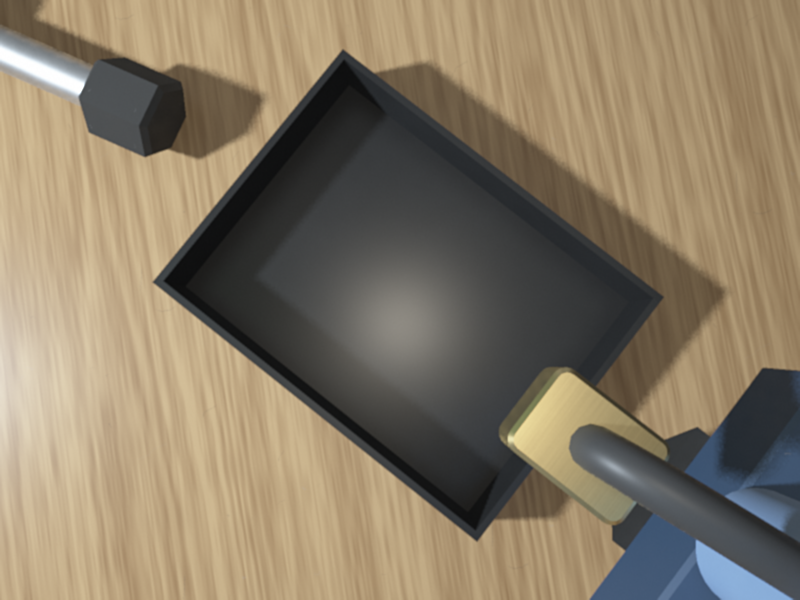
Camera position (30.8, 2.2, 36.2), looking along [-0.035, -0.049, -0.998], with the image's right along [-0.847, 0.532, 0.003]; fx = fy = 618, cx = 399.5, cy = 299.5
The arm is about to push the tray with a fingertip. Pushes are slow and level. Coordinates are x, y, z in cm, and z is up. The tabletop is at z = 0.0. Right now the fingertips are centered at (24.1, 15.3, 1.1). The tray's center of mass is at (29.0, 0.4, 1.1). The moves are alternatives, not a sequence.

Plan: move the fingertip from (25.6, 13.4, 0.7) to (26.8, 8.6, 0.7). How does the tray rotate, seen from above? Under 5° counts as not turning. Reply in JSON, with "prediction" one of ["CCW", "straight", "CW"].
{"prediction": "straight"}

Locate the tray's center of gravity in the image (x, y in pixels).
(407, 293)

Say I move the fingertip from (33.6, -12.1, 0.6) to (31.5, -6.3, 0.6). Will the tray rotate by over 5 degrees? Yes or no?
No

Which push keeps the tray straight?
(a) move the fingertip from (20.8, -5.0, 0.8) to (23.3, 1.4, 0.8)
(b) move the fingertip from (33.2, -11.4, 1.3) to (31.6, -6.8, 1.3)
(b)

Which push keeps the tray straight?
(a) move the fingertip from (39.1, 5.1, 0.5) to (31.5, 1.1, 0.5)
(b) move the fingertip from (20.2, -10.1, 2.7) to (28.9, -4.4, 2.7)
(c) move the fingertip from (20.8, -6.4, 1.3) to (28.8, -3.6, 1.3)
(a)

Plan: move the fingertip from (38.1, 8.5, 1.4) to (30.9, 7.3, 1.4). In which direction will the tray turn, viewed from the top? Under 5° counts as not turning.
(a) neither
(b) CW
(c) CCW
c

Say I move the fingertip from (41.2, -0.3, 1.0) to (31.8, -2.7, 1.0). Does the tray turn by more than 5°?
Yes

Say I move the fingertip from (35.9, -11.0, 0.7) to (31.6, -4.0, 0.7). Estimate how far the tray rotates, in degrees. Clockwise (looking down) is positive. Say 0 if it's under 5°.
0

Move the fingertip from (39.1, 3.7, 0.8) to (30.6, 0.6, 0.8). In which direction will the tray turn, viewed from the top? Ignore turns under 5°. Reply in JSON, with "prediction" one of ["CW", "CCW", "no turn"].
{"prediction": "no turn"}

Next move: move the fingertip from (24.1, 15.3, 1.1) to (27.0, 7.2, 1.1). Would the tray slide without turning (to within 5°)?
Yes
